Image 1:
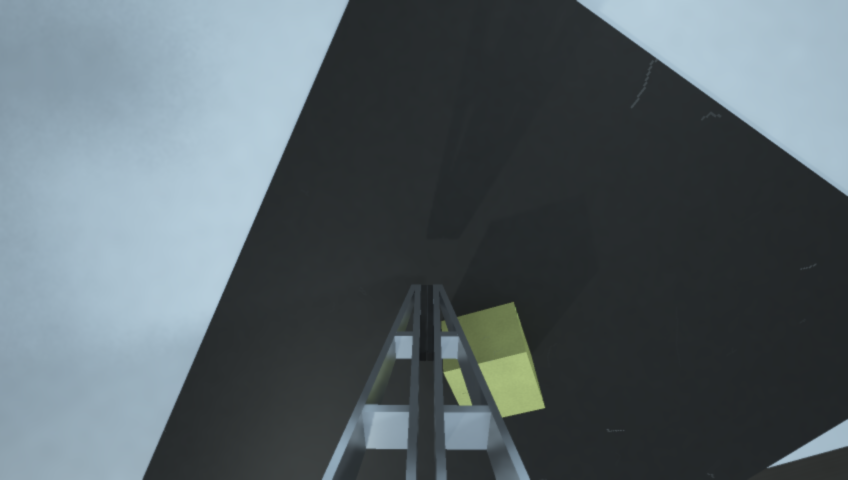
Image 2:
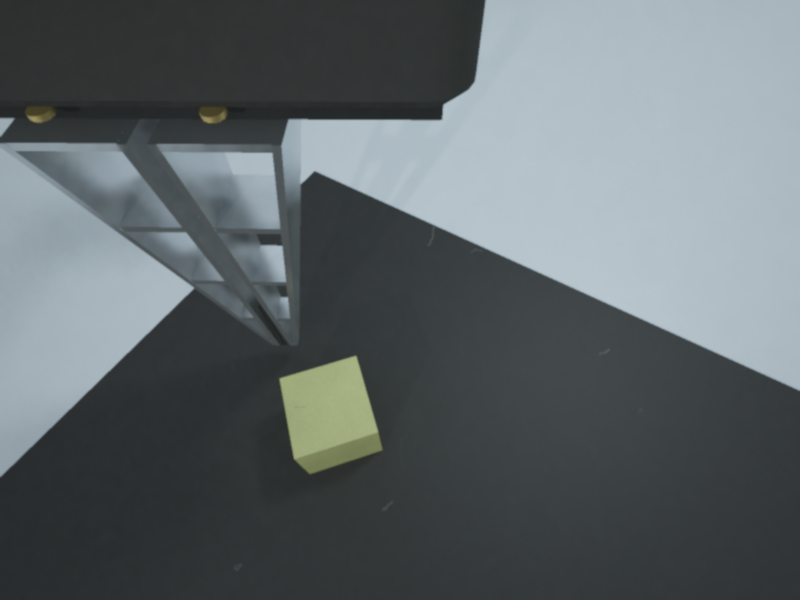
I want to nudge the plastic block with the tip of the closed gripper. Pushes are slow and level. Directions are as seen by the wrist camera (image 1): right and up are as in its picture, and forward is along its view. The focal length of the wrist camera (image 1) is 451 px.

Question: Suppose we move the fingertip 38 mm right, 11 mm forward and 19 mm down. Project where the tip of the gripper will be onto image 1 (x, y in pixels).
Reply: [528, 336]

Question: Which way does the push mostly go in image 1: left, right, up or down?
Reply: right

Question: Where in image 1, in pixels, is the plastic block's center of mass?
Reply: [491, 362]

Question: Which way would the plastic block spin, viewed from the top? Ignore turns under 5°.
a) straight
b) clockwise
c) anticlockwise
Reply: b
